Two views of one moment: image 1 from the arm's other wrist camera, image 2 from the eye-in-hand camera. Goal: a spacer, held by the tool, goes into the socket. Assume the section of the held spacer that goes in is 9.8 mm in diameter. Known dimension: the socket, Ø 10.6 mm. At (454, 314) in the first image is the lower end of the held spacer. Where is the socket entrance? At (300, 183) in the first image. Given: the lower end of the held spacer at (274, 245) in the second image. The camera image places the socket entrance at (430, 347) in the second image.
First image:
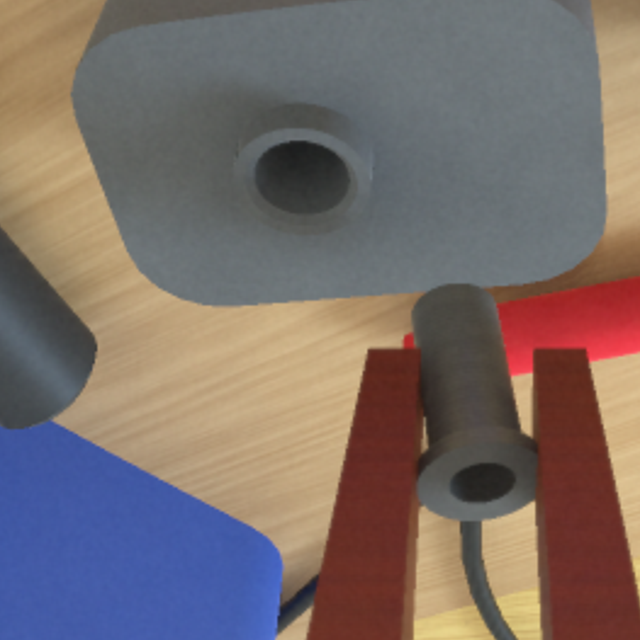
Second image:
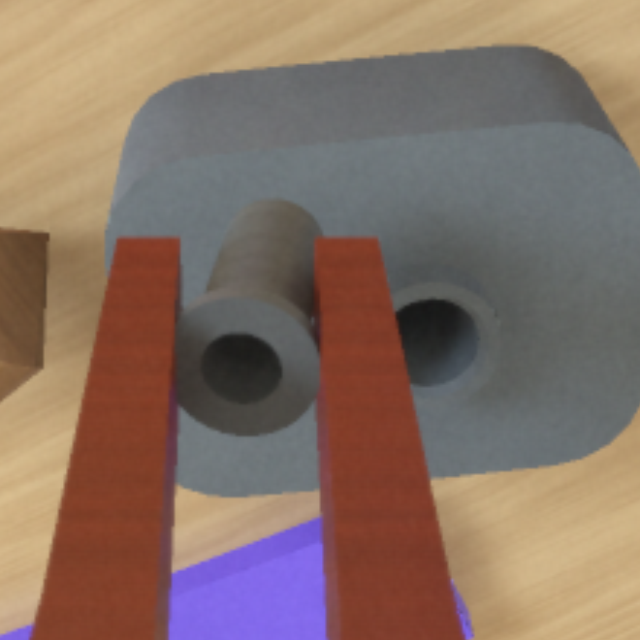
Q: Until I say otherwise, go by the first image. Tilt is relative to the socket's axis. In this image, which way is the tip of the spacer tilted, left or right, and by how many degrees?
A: Left, 7 degrees
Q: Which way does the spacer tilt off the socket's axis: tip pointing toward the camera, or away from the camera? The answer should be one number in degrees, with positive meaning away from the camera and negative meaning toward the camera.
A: 1
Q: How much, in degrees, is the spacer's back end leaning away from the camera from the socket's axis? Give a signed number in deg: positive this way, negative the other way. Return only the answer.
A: -1
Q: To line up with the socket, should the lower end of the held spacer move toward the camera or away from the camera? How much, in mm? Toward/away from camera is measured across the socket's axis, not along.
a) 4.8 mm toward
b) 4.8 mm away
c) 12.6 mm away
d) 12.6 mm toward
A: d
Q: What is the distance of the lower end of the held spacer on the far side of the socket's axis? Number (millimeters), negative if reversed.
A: 12.6
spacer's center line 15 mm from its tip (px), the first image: (471, 415)
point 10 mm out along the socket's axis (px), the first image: (290, 245)
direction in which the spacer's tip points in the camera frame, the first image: [-0.13, -0.71, 0.69]
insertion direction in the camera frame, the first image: [0.00, -0.72, 0.70]
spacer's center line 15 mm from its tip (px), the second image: (254, 318)
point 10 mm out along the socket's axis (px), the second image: (441, 396)
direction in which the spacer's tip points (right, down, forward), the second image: [0.13, -0.39, 0.91]
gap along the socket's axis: 5.7 mm
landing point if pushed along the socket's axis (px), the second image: (273, 220)
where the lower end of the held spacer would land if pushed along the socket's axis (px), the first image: (454, 279)
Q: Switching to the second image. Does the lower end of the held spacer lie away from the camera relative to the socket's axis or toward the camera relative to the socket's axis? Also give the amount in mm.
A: 17.0 mm toward
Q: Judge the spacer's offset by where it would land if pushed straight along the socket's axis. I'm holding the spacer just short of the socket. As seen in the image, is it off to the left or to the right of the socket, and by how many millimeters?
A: To the left, 14.1 mm
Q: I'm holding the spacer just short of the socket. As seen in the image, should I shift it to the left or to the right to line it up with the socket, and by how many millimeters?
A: To the right, 14.1 mm
